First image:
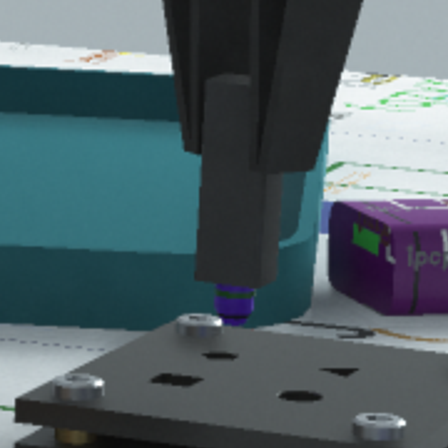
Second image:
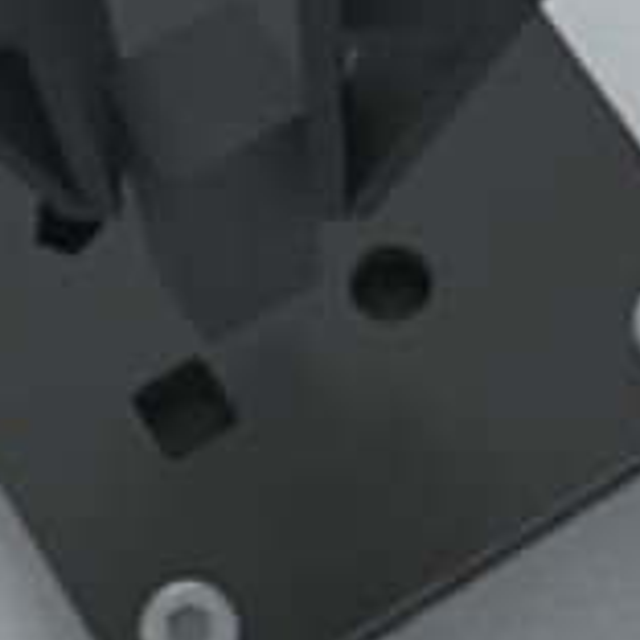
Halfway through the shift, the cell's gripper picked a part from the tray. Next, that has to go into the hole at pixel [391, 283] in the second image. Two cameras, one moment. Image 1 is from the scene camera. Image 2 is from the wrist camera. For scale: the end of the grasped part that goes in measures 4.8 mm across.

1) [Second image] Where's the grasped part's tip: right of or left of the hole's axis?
Left

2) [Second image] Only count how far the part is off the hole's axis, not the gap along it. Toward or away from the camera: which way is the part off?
Toward the camera

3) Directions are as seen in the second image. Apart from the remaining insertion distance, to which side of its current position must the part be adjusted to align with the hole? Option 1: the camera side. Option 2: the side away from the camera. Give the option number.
2

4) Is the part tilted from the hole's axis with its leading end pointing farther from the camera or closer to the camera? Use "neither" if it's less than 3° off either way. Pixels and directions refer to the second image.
neither

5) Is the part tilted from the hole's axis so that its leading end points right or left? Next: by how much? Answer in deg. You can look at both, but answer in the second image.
Left, 1°
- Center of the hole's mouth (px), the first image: [300, 396]
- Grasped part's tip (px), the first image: [232, 322]
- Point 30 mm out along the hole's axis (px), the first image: [312, 147]
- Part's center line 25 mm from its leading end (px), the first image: [245, 118]
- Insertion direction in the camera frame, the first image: [-0.05, 0.99, 0.14]
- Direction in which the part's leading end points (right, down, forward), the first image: [-0.06, 0.99, 0.15]
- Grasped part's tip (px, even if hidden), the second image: [241, 295]
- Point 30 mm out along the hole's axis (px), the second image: [383, 83]
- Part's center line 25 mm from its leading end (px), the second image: [212, 127]
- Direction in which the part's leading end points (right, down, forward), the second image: [0.00, 0.25, 0.97]
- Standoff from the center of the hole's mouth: 7.4 mm
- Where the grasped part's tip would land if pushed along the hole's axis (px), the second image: [251, 334]
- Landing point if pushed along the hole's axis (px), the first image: [230, 383]
